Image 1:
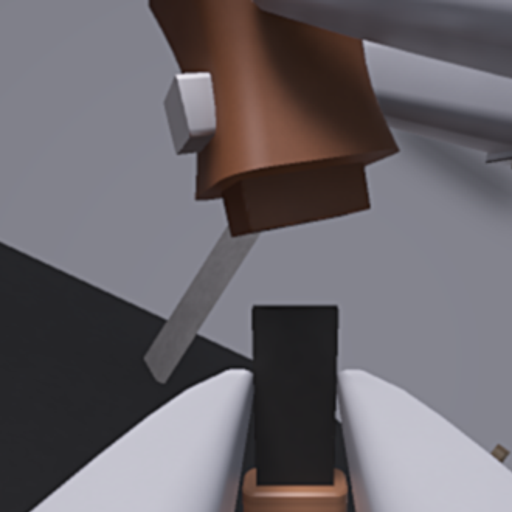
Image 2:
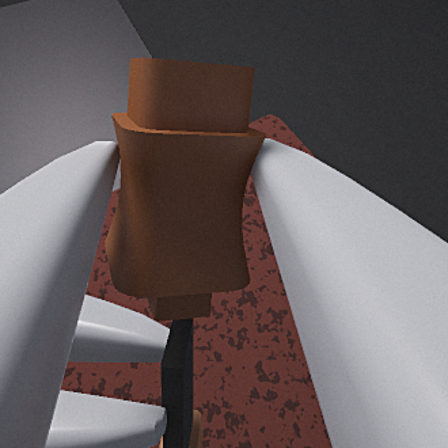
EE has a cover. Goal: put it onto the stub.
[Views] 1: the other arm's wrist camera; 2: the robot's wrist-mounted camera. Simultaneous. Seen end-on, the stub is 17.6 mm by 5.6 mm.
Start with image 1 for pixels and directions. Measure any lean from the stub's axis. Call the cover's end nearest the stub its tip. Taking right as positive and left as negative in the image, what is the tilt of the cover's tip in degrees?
11°
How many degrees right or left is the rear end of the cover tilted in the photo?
11° left.
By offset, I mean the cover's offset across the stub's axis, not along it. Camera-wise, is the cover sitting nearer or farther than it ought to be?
nearer
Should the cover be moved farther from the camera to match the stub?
Yes
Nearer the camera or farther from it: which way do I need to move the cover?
Farther from it.
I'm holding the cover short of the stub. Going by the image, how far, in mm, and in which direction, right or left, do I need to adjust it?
1.0 mm, left
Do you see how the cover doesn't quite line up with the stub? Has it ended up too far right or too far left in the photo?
It's ended up too far right.
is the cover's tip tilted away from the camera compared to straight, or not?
no
